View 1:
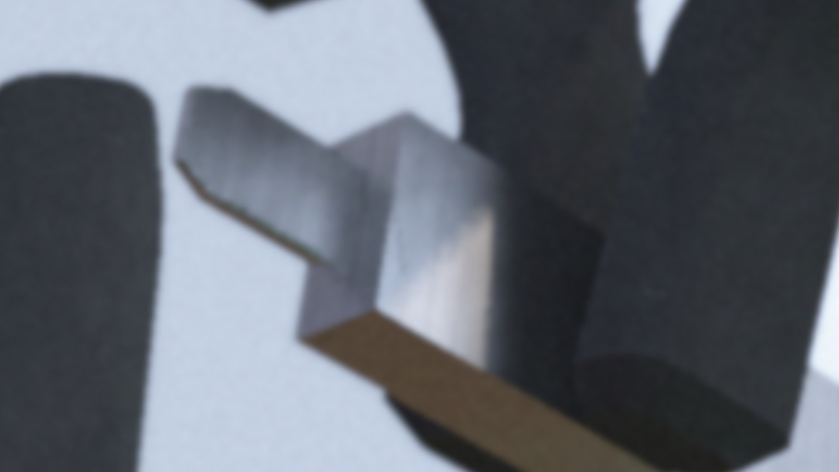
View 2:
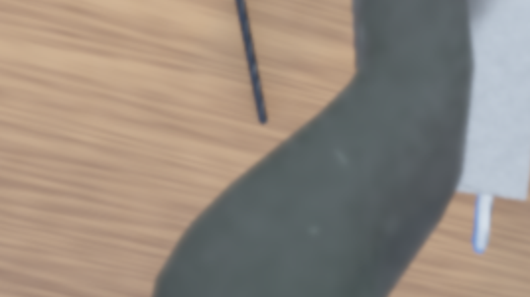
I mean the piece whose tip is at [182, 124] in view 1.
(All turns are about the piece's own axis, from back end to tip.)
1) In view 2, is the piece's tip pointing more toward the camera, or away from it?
away
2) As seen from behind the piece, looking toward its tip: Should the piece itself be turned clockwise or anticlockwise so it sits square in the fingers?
anticlockwise
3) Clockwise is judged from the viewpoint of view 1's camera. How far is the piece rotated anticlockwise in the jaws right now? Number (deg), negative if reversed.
10
